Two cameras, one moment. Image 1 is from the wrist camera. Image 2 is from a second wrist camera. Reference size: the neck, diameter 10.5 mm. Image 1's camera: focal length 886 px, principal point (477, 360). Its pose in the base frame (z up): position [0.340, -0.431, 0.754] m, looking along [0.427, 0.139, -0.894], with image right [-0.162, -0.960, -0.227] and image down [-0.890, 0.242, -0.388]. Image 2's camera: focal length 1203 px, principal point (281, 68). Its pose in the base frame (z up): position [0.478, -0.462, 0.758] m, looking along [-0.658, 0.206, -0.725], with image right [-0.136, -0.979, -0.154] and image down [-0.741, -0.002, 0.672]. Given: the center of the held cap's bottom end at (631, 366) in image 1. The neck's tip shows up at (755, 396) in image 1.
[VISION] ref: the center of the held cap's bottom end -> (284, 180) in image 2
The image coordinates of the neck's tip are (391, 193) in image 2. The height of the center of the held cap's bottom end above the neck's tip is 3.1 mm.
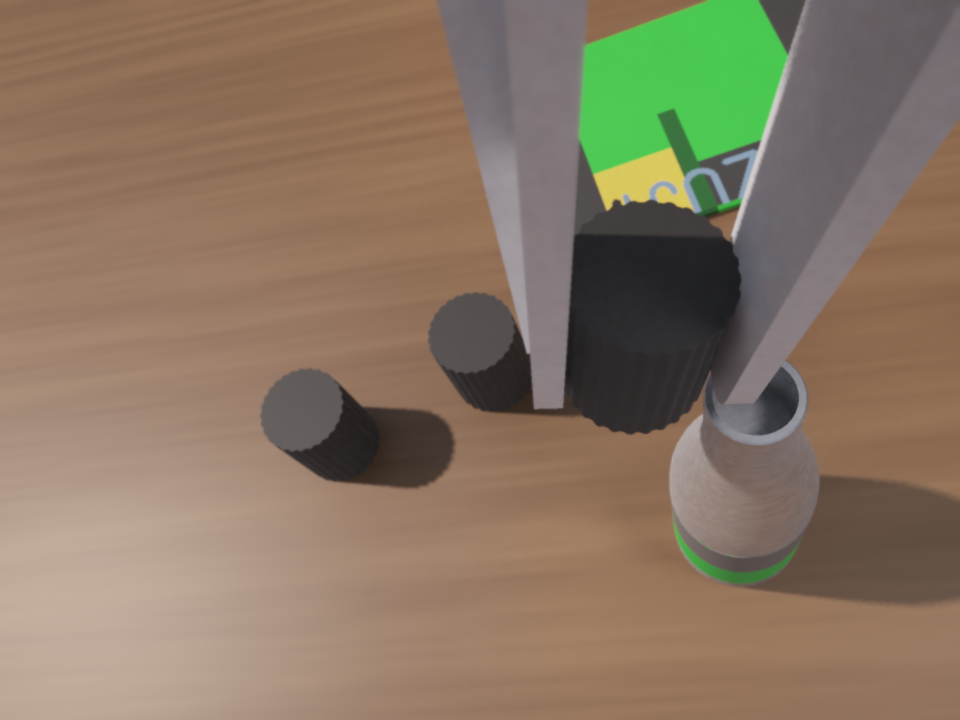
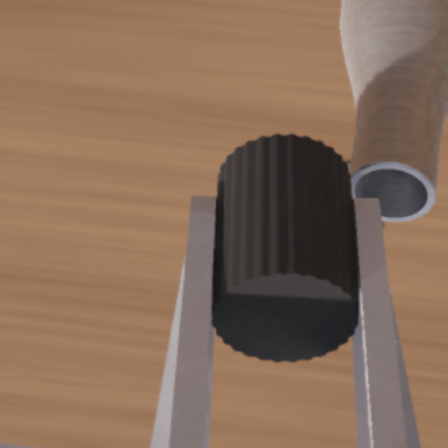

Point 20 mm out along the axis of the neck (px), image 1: (767, 312)
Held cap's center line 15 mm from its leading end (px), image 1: (645, 298)
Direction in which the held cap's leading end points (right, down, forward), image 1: [0.07, 0.41, 0.91]
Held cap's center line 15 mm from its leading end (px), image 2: (285, 285)
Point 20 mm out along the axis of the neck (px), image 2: (374, 335)
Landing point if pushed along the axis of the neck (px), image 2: (288, 160)
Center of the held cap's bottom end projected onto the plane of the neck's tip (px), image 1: (633, 377)
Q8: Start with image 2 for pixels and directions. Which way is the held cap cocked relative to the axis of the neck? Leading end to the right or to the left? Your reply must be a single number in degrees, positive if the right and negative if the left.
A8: -9
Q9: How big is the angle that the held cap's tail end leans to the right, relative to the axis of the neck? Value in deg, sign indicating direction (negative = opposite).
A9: +9
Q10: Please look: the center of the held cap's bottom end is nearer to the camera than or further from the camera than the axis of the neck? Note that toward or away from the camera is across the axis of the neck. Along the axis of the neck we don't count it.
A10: Nearer
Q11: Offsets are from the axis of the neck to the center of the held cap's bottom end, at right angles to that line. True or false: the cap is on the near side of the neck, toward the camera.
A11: True
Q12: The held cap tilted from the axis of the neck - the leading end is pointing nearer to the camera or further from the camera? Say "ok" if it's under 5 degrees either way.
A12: ok
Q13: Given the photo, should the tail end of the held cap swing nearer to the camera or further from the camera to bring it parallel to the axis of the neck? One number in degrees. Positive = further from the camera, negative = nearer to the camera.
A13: +1
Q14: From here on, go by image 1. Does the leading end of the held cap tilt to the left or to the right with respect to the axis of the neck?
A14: Left
